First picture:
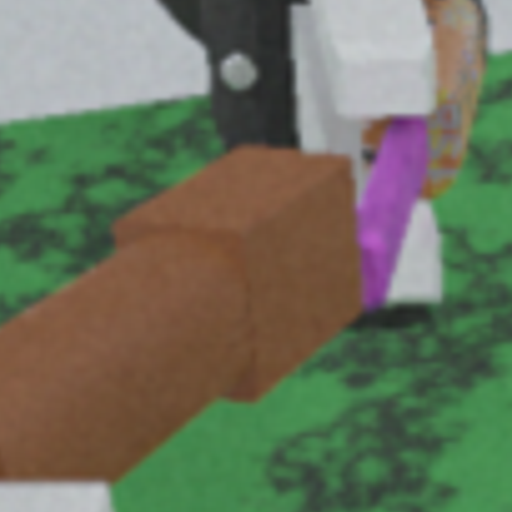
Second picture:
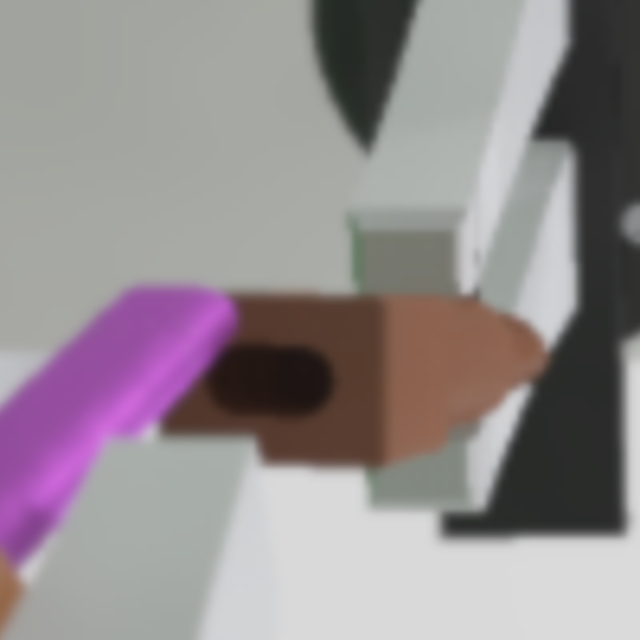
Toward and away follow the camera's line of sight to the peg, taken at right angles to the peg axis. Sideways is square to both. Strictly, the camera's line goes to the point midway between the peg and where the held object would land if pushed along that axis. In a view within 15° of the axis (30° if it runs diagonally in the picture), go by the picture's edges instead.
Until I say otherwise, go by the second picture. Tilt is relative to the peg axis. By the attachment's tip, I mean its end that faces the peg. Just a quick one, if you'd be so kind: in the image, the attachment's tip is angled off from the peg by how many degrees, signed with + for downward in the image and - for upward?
-16.8°
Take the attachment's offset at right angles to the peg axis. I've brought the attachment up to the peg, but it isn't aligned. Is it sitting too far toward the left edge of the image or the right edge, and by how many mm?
The right edge, 4.2 mm
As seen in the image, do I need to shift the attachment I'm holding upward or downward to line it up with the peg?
upward
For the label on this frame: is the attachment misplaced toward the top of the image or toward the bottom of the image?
Bottom
